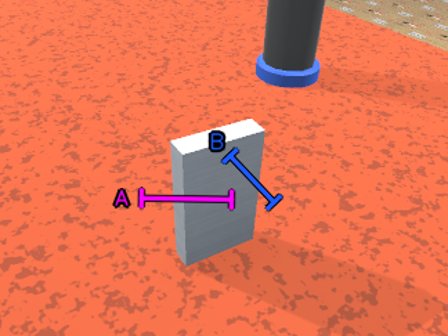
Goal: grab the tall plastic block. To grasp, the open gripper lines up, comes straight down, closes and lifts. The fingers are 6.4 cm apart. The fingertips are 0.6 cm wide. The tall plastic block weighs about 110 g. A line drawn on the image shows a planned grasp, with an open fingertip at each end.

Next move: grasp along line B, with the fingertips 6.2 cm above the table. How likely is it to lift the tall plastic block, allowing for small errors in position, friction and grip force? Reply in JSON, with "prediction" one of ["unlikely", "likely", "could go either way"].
{"prediction": "likely"}
